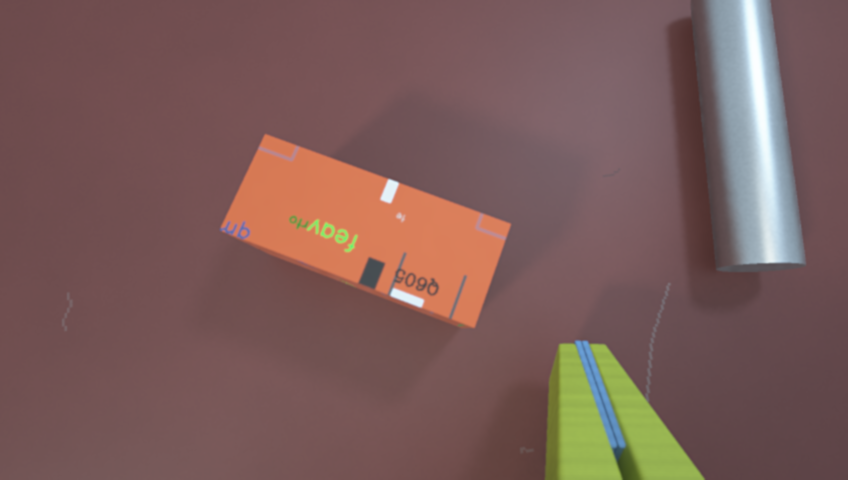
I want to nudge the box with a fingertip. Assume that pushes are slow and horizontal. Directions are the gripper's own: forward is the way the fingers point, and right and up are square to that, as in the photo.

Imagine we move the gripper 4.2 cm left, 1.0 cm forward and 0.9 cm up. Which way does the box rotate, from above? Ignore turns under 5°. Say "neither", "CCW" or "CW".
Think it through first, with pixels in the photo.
The push goes from (575, 358) to (414, 303).
In the photo, it goes mostly left.
The center of mass is at (373, 241).
The push's line passes below the center of mass.
Pushing left, below the center of mass, turns it clockwise.
Answer: CW
